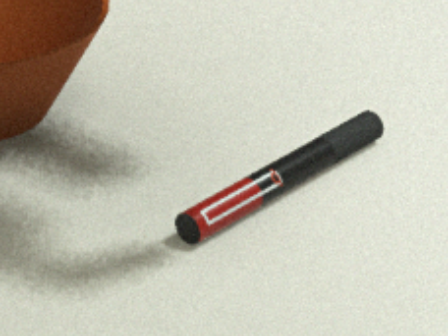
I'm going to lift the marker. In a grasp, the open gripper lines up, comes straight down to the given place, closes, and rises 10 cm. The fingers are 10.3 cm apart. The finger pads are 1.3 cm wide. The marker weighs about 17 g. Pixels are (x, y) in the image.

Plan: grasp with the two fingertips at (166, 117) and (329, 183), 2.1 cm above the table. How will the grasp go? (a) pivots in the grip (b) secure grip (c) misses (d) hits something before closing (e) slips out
c
